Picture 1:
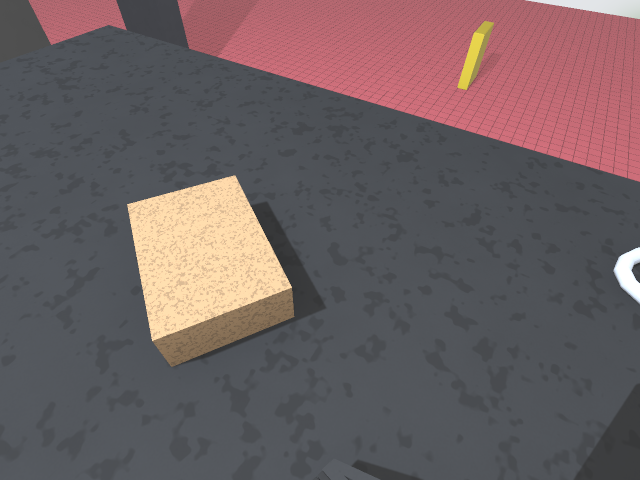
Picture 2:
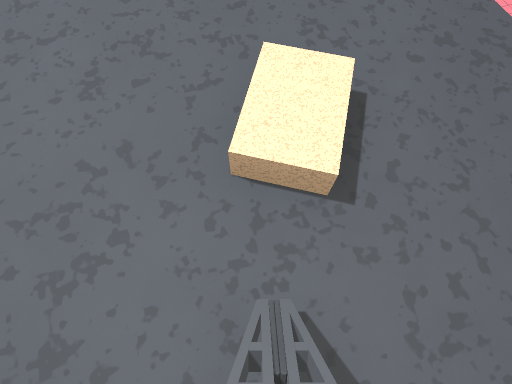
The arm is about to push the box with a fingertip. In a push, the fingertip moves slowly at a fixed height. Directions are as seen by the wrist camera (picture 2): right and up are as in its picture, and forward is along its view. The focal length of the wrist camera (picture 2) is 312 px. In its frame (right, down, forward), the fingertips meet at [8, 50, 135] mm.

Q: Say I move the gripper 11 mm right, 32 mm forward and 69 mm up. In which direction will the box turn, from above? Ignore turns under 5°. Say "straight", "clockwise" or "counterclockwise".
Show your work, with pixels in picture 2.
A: The push goes from [273, 307] to [290, 156].
In picture 2, it goes mostly up.
The center of mass is at [294, 115].
The push's line passes through the center of mass.
Pushing up, through the center of mass, slides it with almost no turn.
Answer: straight
